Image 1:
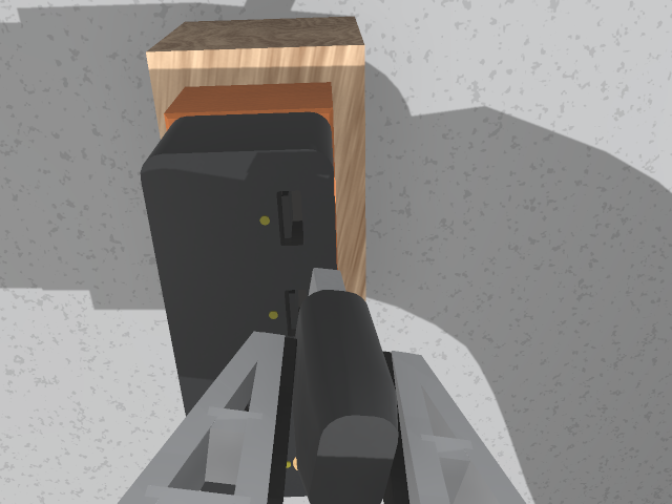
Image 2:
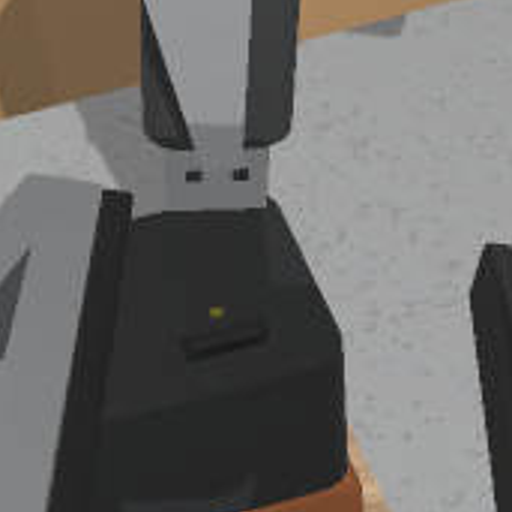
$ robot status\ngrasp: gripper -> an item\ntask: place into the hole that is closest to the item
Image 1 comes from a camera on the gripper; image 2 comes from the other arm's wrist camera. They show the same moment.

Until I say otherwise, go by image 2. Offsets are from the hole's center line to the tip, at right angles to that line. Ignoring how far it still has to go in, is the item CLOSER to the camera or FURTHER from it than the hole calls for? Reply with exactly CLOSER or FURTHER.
CLOSER

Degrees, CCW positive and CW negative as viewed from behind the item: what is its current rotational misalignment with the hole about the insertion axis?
-12°

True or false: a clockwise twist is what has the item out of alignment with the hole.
True

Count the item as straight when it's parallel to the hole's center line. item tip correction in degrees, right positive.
5

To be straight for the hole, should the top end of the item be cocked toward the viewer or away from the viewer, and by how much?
Away from the viewer, 4°

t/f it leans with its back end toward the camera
true

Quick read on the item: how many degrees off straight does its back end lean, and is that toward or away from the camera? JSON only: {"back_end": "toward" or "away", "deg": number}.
{"back_end": "toward", "deg": 4}
